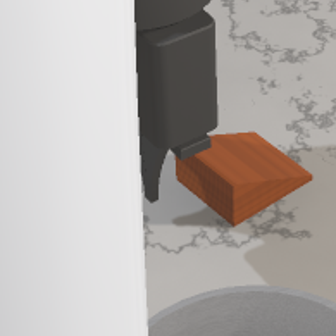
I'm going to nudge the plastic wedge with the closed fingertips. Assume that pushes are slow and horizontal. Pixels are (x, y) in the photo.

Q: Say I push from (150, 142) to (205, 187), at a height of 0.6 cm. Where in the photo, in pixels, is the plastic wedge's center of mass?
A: (233, 171)

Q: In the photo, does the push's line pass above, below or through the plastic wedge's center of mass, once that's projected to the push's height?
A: Below it

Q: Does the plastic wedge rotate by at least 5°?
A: Yes
